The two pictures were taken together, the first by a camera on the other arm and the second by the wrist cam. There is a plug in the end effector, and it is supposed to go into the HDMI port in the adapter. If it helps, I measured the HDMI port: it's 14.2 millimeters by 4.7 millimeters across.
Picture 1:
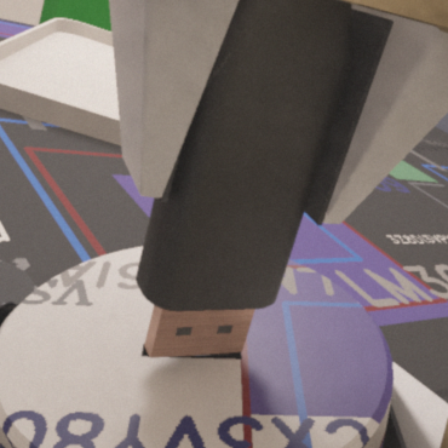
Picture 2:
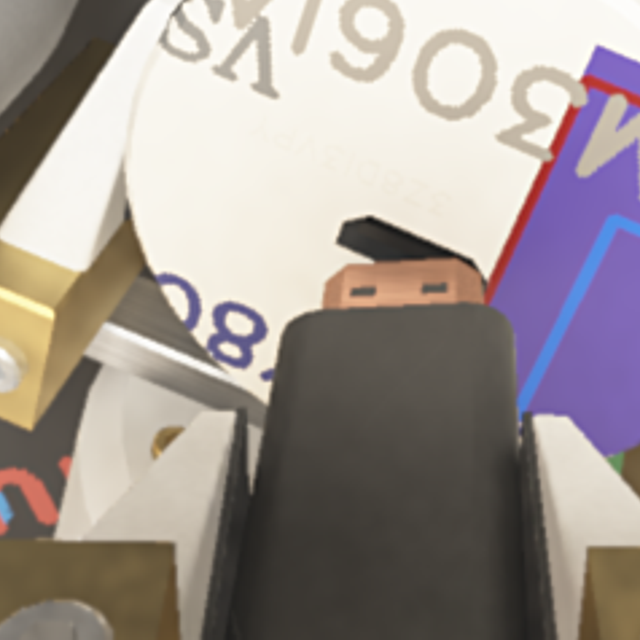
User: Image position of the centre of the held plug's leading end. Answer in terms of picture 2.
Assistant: (403, 280)

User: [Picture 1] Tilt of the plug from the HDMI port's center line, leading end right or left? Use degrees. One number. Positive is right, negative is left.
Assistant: -12

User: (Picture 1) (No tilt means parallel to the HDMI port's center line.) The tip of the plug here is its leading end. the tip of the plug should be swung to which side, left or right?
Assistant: right

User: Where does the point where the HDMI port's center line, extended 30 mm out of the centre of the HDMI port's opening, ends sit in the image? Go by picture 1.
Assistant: (197, 152)

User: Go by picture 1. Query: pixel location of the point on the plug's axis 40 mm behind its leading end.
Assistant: (267, 71)

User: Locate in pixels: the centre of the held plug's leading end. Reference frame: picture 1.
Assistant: (191, 346)

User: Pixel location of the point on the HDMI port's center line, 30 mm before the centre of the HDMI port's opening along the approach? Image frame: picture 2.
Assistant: (310, 499)

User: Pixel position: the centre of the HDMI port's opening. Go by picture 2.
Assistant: (414, 256)

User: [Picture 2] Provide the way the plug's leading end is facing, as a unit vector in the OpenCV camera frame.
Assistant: [0.02, -0.45, 0.89]

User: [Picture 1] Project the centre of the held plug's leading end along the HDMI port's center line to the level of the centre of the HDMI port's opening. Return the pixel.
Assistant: (191, 355)

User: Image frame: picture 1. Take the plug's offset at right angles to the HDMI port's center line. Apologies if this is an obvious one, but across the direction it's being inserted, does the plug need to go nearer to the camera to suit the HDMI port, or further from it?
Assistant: further

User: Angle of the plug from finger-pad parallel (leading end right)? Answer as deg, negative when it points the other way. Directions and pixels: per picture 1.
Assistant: 2

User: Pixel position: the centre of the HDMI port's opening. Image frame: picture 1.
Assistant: (192, 347)

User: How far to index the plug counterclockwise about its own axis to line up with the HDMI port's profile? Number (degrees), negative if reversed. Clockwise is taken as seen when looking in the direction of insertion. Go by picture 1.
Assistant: -23

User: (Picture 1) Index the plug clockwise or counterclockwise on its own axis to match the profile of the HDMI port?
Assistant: Clockwise

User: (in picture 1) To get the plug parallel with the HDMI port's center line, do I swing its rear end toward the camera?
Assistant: Yes

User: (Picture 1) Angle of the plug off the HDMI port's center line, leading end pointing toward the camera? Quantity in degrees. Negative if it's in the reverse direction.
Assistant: 2

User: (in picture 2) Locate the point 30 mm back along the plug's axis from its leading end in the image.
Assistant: (384, 546)

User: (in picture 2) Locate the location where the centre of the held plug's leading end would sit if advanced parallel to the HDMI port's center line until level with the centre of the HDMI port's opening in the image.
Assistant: (407, 269)
